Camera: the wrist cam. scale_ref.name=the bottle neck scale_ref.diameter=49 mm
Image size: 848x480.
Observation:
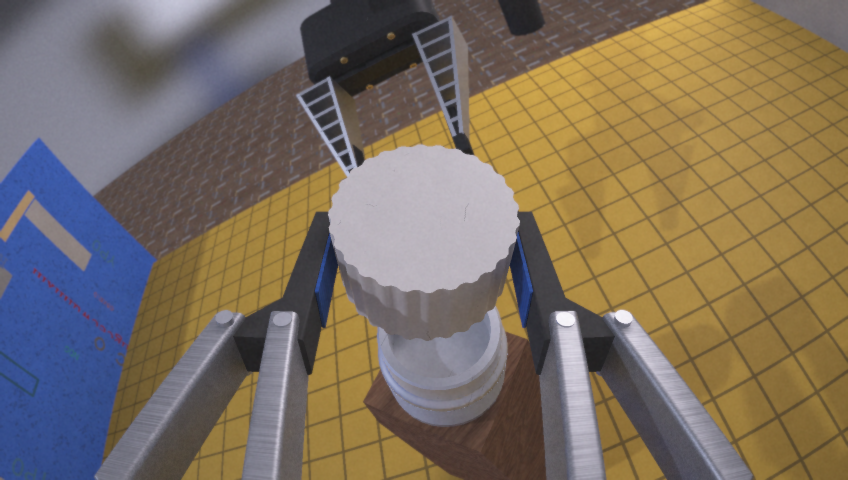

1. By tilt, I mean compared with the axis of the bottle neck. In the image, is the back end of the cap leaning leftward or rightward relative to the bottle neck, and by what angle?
Rightward, 6°
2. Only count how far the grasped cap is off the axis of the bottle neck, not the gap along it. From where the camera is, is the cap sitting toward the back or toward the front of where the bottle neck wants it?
back
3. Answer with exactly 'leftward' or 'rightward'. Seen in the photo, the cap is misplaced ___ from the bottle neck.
leftward
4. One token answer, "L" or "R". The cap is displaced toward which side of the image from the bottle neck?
L
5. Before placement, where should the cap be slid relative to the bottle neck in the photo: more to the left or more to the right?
It should be slid more to the right.
